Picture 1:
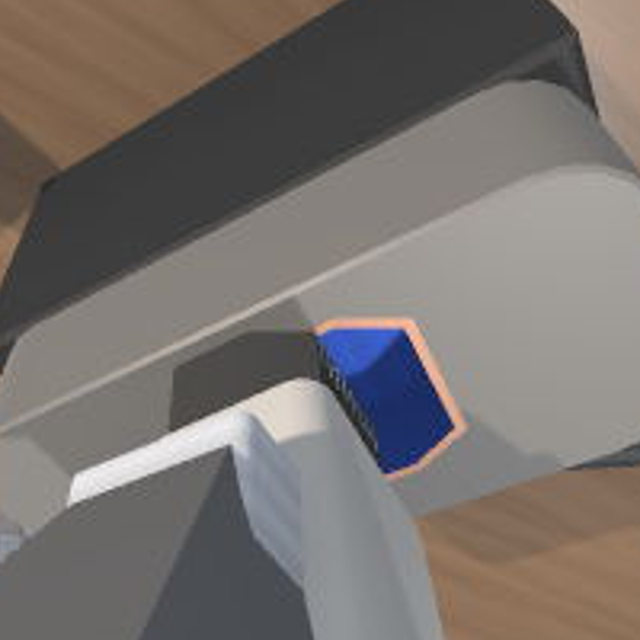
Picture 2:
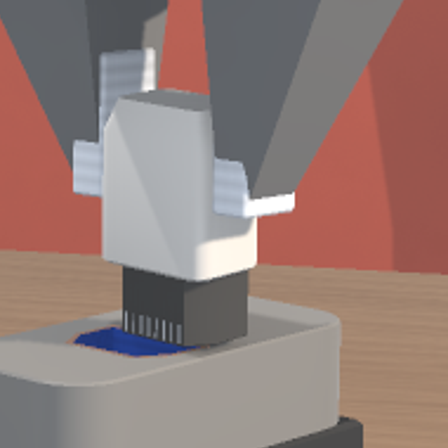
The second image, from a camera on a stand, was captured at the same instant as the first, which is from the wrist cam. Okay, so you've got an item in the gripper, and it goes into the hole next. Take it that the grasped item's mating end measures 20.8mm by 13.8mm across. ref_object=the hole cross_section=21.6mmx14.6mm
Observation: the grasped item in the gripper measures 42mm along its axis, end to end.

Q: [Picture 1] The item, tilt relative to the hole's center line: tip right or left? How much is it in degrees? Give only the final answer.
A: left, 1.2°
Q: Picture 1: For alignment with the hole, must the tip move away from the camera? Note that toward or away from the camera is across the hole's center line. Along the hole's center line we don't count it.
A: yes
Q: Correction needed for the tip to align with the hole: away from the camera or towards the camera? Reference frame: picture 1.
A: away
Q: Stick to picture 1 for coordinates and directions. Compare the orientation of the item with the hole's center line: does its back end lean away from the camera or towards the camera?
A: towards
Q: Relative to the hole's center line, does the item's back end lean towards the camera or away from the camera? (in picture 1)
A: towards
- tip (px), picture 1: x=284, y=408
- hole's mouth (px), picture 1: x=365, y=406
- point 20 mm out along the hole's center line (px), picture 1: x=389, y=558
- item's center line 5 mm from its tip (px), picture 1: x=287, y=441
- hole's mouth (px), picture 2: x=130, y=343
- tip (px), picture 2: x=178, y=332
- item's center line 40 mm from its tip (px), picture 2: x=181, y=111
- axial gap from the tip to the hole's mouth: 0.002 m
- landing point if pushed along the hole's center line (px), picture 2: x=177, y=341
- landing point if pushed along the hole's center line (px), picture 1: x=284, y=398
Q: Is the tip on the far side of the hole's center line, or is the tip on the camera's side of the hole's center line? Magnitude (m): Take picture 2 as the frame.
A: far side, 0.002 m
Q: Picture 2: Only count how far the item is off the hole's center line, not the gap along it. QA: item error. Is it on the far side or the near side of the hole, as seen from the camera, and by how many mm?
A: Far side, 2 mm
